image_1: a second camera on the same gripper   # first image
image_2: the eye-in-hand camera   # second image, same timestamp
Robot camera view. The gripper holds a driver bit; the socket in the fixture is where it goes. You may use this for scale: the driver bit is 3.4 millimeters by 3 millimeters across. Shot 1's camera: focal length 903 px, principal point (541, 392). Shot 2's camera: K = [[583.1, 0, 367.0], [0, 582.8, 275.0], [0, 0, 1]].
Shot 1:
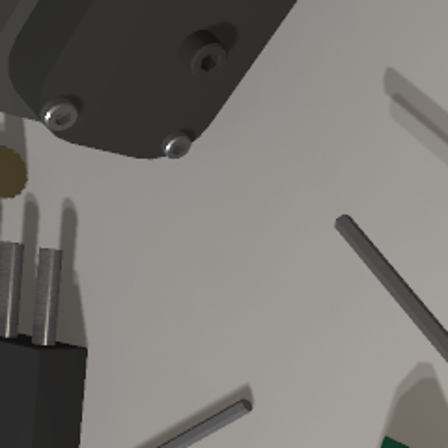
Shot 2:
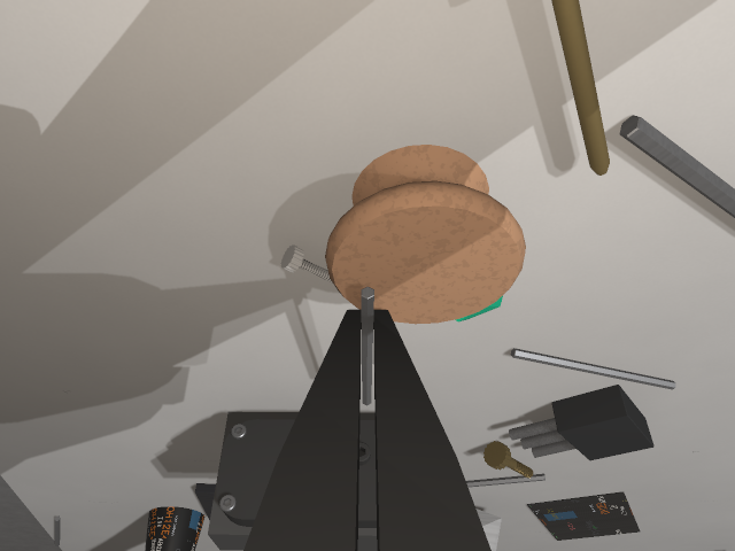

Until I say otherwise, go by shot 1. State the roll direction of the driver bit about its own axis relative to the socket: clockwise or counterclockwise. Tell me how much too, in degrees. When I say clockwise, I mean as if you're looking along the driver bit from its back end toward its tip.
Can't tell exactly from this view: somewhere between 4° clockwise and 27° counterclockwise. A closer look or another angle would help.

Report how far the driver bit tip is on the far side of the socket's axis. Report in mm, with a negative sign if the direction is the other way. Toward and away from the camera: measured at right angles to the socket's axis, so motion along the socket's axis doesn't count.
2.0

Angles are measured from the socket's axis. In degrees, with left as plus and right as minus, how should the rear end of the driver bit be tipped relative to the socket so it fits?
-2°

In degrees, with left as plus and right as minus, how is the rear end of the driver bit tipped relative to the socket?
+2°

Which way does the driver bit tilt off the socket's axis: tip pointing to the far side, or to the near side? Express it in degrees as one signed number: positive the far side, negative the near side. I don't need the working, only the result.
5

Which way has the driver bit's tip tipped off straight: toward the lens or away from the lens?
Away from the lens, by 5°.
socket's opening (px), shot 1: (210, 62)
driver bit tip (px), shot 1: (341, 220)
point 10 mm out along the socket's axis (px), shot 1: (243, 97)
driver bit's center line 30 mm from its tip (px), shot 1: (440, 339)
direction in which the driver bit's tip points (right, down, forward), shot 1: [-0.62, -0.72, 0.30]
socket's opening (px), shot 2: (360, 451)
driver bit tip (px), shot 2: (366, 401)
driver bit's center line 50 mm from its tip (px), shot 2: (367, 332)
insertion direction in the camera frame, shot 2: [0.00, 0.62, 0.78]
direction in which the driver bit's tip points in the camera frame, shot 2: [0.00, 0.54, 0.84]
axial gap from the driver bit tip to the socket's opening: 40.1 mm
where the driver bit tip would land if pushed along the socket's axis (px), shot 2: (366, 448)
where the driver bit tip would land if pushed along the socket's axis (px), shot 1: (208, 74)
